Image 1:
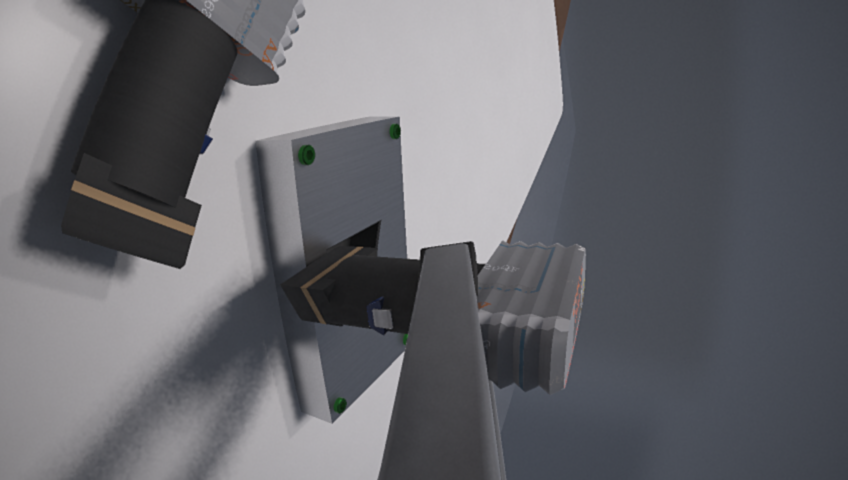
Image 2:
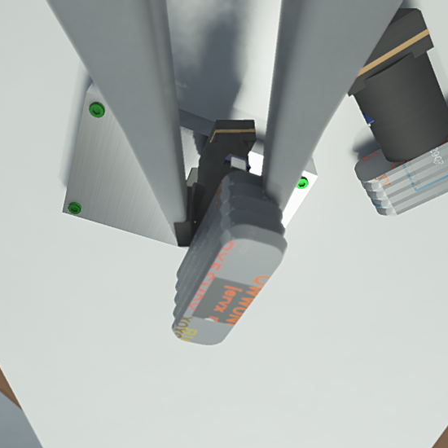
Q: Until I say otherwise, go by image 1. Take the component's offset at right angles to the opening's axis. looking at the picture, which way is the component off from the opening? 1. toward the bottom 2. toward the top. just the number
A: 1
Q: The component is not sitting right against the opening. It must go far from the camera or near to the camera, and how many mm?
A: Far from the camera, by 24.7 mm.
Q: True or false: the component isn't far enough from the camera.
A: True
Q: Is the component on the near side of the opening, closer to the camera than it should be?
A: Yes
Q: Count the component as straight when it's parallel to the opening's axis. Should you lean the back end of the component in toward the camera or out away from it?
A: toward
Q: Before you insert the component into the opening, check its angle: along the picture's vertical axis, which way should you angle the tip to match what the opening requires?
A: Up
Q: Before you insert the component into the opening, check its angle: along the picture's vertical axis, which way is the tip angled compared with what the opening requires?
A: Down
